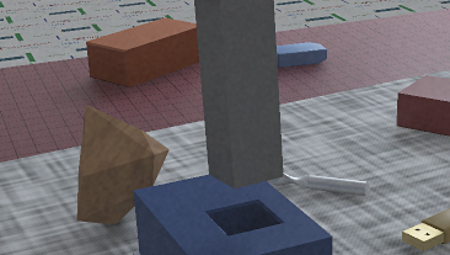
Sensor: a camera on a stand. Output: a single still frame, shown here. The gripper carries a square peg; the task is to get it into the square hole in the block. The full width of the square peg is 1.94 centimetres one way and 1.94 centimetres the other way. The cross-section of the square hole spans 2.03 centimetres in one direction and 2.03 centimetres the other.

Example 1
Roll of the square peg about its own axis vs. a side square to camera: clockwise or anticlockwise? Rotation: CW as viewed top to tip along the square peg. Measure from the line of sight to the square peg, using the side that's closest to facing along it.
Anticlockwise
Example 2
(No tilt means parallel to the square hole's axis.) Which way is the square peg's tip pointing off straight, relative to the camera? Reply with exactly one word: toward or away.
toward
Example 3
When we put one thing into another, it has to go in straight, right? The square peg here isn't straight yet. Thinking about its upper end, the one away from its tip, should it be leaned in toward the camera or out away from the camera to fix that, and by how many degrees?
In toward the camera, 5 degrees.
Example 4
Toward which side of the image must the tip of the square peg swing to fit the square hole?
Left
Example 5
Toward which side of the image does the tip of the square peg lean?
Right
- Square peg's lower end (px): (245, 175)
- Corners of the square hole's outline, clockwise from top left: (206, 211), (257, 200), (281, 222), (228, 234)
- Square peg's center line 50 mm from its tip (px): (235, 32)
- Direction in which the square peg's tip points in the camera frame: [0.07, 0.93, 0.35]
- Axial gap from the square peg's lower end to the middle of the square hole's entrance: 16.8 mm
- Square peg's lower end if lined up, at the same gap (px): (242, 174)
